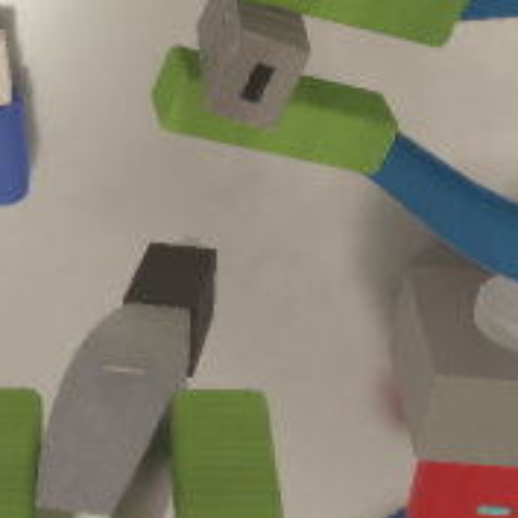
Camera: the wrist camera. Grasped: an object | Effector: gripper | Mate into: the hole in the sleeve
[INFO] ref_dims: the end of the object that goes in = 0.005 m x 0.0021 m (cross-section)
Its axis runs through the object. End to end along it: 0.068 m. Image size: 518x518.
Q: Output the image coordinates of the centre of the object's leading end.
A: (191, 254)
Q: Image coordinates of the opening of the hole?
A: (257, 83)
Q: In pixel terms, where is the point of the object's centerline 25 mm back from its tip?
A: (158, 337)
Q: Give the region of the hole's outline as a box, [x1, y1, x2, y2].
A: [239, 62, 275, 104]
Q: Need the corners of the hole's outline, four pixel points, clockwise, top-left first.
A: (256, 62), (275, 68), (258, 104), (239, 98)
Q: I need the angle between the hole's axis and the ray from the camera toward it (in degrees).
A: 30°
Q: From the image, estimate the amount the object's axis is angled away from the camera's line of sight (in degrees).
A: 23°
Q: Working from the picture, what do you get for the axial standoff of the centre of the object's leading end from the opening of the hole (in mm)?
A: 2 mm
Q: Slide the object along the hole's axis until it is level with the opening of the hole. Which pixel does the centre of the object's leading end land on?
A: (191, 244)
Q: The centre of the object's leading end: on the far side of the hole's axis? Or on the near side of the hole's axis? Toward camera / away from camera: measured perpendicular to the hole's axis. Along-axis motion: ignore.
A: Far side
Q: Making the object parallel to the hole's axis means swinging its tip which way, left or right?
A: Left
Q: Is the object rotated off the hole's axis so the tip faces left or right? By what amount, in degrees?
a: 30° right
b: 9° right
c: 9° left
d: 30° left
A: b
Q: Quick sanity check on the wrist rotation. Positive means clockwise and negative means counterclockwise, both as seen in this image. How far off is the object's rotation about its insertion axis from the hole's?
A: -20°
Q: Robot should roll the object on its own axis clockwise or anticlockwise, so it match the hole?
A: clockwise
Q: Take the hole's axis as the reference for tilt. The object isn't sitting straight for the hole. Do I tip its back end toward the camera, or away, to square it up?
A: Away
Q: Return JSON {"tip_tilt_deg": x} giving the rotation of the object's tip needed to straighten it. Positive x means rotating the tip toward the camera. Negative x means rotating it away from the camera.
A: {"tip_tilt_deg": 16}
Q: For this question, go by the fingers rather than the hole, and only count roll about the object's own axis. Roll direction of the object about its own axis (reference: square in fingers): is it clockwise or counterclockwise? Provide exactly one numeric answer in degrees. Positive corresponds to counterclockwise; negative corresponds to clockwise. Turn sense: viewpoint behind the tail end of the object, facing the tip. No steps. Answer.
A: -2
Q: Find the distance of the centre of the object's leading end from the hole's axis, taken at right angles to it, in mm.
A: 25 mm
